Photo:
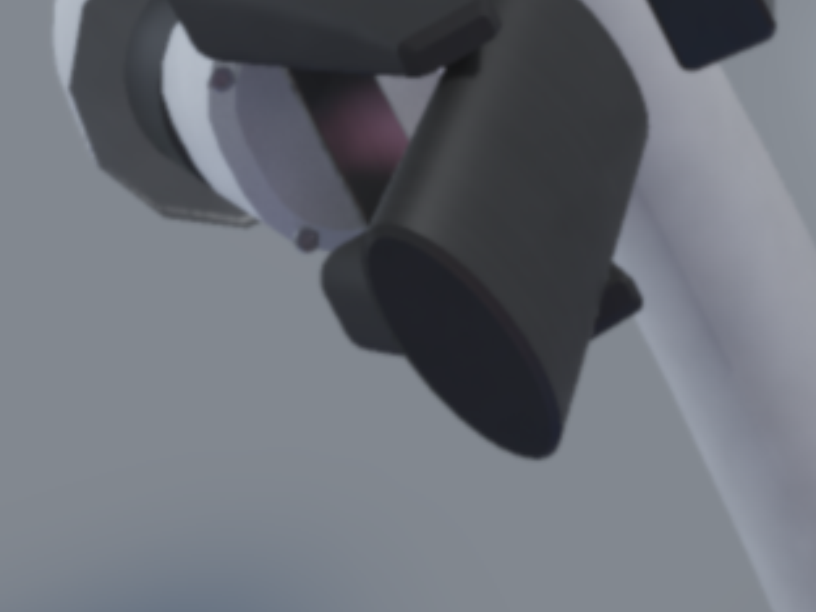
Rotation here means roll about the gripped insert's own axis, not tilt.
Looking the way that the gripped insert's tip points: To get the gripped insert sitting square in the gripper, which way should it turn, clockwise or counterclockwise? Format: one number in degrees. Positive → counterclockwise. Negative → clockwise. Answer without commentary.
7

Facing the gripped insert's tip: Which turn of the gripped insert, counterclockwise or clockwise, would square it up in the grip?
Clockwise

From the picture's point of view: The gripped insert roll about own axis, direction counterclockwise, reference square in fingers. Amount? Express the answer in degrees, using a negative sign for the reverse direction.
7
